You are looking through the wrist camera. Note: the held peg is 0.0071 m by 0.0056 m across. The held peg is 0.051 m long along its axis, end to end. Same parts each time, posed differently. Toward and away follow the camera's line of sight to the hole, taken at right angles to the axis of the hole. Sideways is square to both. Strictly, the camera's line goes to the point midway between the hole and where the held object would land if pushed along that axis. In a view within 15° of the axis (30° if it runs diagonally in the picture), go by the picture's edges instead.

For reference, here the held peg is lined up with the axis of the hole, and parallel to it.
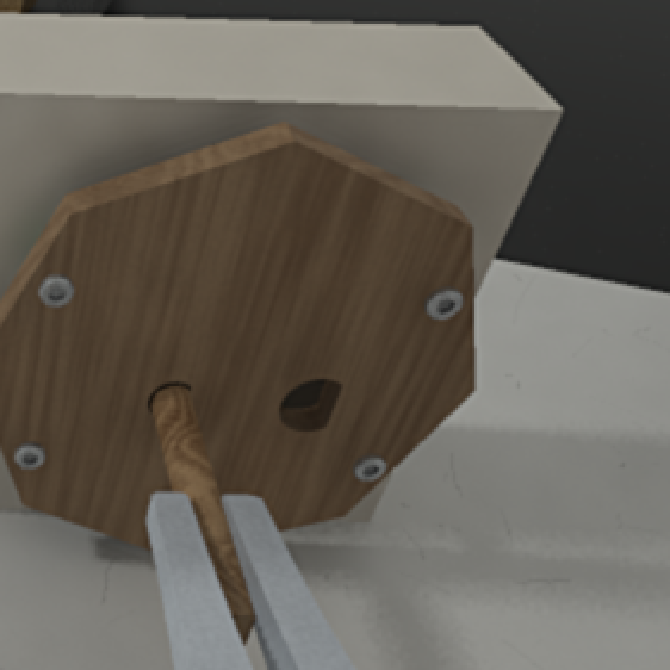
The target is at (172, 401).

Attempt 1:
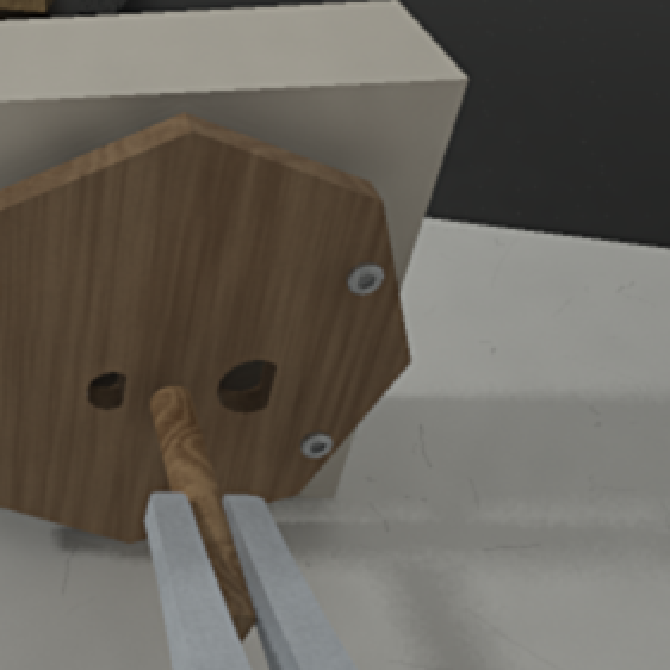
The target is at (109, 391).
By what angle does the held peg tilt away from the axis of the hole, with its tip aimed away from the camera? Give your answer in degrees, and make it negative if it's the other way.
0
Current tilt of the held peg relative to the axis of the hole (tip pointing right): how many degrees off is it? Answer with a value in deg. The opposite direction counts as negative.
0
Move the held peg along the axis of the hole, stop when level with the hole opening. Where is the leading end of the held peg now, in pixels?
(167, 388)

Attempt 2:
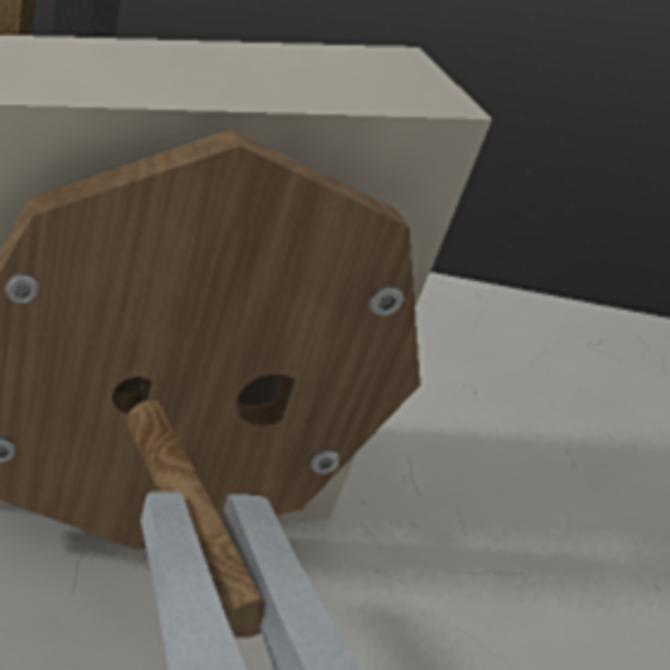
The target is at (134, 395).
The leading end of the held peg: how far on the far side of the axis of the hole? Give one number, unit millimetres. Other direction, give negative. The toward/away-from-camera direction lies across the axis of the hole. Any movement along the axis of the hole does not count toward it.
-2.0
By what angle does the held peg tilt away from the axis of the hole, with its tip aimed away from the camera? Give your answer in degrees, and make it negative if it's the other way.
2
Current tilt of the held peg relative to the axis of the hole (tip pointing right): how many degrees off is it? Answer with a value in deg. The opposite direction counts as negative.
-7
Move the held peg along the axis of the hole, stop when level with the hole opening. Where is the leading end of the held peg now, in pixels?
(138, 385)

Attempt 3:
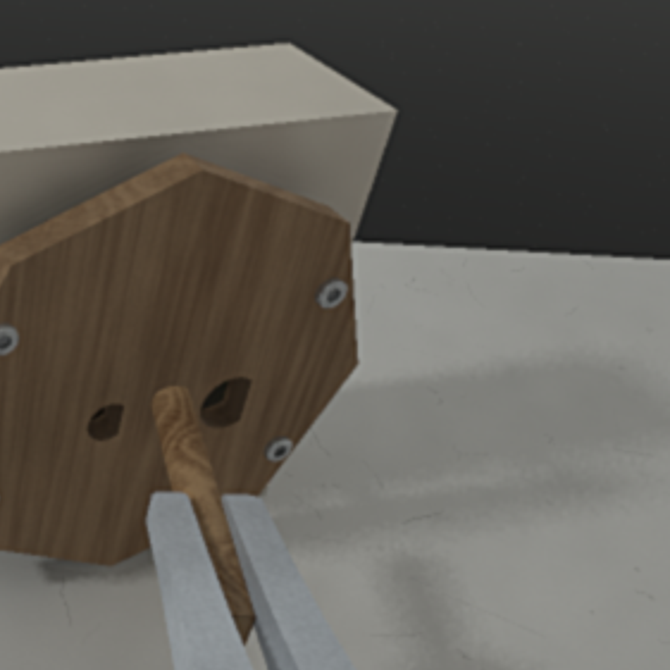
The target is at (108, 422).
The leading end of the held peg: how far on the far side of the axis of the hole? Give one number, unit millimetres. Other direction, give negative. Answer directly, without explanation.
-2.2
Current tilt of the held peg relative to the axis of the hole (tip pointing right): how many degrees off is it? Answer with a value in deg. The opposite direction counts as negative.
15
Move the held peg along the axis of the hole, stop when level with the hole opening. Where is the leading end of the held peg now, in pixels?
(153, 378)

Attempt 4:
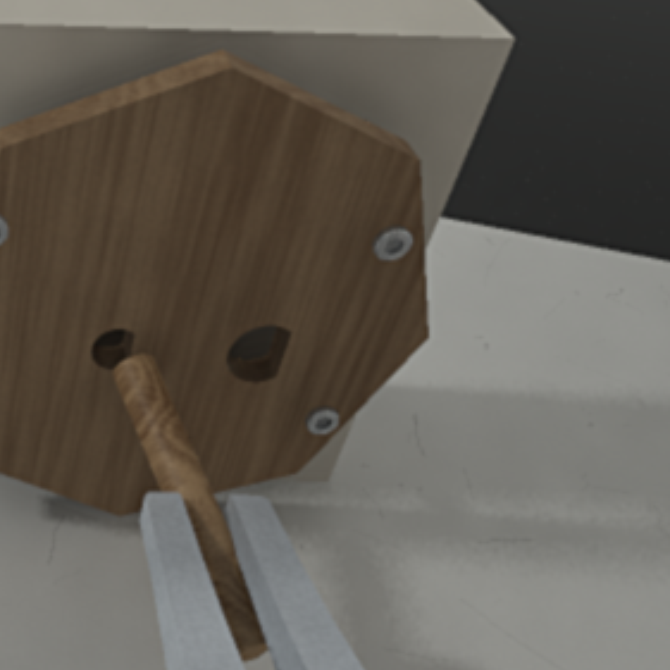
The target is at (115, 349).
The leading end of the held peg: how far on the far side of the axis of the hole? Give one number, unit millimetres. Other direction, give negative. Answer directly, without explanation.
2.6
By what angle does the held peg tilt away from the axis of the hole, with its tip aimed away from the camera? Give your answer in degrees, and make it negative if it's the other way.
-22
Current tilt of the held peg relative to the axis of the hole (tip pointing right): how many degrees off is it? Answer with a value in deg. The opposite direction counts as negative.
-8
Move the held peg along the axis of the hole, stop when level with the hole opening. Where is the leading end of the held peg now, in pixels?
(131, 358)
